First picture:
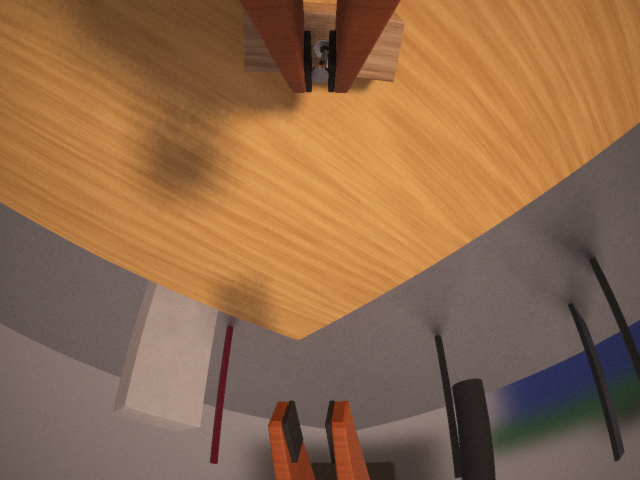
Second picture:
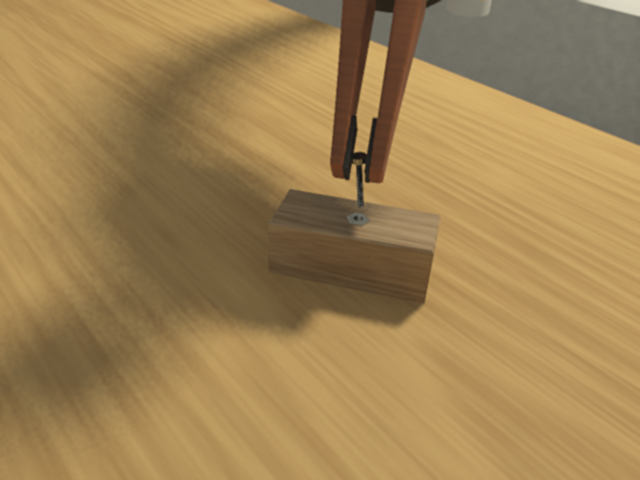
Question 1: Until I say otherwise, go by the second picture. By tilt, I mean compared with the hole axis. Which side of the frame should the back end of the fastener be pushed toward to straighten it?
Right
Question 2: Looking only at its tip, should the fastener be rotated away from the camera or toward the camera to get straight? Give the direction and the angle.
Toward the camera, 2.8°
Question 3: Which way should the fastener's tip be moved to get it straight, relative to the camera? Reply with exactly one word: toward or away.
toward
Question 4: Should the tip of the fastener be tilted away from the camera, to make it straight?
No
